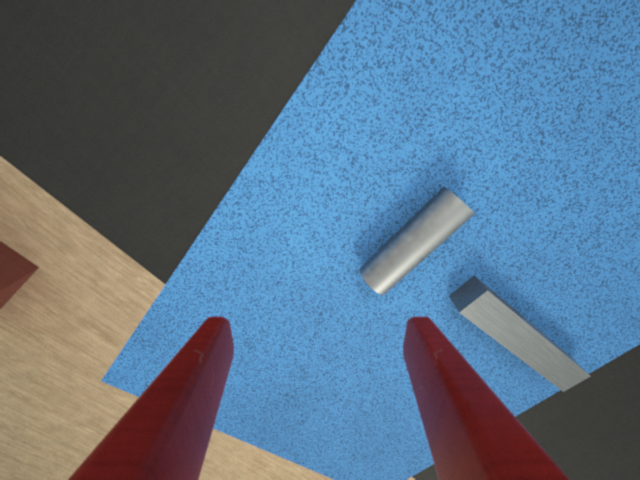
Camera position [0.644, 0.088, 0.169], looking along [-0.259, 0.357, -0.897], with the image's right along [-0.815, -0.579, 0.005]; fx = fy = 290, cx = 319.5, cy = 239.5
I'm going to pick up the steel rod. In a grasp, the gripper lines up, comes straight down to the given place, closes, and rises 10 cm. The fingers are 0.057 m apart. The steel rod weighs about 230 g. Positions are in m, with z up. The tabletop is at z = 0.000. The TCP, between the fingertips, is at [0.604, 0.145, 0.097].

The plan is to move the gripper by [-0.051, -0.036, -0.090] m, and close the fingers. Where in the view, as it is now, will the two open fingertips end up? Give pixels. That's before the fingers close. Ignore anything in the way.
[373, 225] and [467, 225]

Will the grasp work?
Yes.
